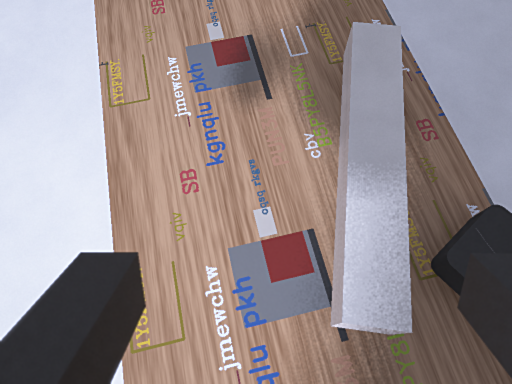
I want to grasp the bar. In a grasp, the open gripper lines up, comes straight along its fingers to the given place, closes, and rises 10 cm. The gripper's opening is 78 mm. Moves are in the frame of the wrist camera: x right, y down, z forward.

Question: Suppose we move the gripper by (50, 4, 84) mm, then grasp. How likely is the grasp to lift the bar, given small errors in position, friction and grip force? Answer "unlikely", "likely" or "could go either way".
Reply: could go either way

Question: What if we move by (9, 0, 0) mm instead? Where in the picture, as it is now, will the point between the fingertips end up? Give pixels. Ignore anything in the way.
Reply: (339, 277)

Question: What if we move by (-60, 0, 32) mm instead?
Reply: (111, 254)

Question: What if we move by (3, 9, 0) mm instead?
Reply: (313, 311)

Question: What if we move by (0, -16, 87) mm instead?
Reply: (278, 202)

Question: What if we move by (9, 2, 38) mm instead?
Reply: (311, 257)

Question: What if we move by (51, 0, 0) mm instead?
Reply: (509, 277)

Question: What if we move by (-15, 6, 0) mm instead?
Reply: (240, 301)
